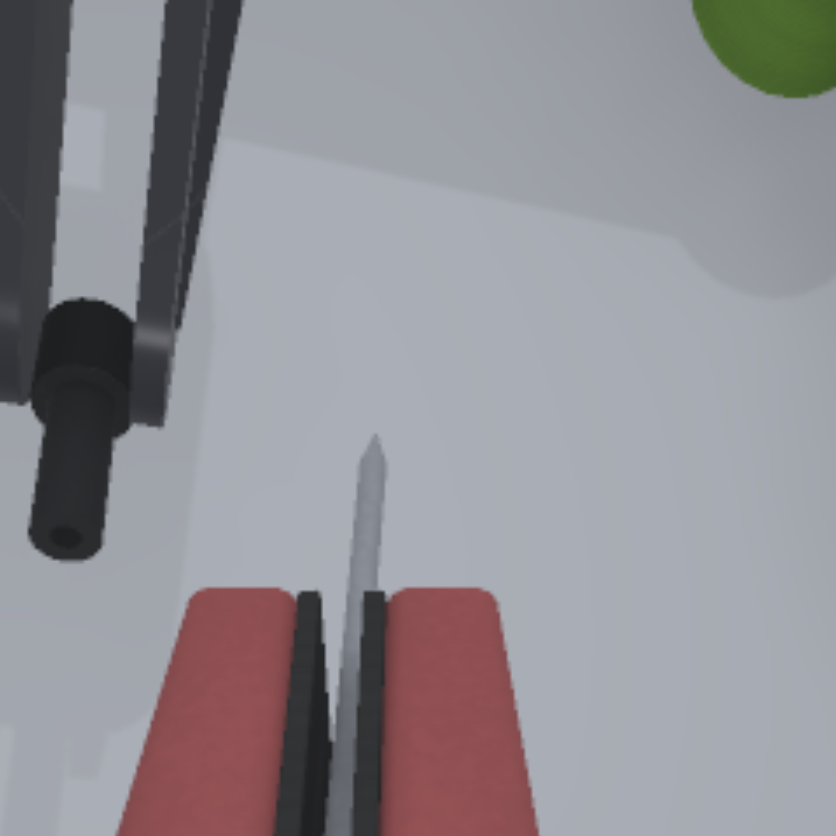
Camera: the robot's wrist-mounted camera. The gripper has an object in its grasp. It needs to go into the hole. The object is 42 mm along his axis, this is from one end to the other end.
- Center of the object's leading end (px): (375, 435)
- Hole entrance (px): (65, 537)
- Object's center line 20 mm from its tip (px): (355, 671)
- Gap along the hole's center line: 0.0063 m
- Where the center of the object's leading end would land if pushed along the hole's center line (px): (373, 372)
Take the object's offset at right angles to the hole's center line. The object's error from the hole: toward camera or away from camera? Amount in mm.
Toward camera, 19.8 mm.
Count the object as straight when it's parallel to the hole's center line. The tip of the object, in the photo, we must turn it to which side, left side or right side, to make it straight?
left
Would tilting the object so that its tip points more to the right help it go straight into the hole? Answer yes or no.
no
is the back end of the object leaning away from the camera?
yes
